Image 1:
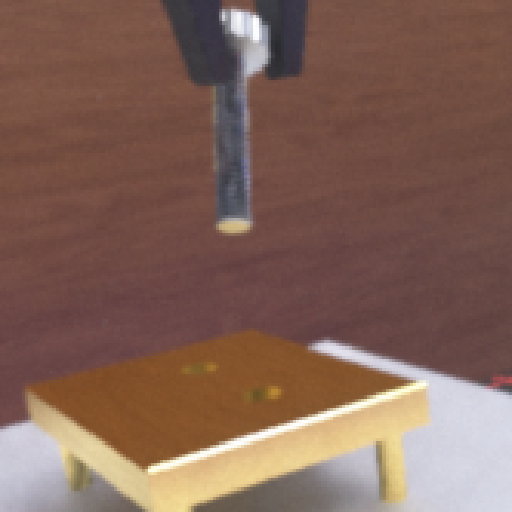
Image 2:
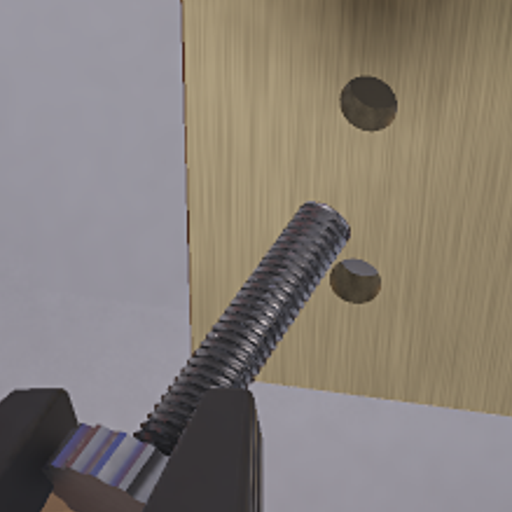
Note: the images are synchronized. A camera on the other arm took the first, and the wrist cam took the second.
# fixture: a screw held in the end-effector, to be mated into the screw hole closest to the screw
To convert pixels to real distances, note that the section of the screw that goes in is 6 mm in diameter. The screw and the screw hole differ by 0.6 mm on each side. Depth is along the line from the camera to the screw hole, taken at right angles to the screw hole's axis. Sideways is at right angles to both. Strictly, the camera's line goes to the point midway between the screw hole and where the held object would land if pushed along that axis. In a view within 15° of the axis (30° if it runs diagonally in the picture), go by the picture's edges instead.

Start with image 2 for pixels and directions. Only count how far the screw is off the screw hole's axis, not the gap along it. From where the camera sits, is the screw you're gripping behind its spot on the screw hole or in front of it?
Behind
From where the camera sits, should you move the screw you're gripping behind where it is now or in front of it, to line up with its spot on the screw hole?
In front
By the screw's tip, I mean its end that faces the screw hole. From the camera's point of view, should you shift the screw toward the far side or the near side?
The near side
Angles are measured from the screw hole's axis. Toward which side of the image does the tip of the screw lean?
Right
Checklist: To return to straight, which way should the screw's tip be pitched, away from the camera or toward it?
The tip should be pitched 27° away from the camera.
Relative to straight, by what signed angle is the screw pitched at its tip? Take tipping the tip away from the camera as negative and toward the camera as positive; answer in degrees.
+27°
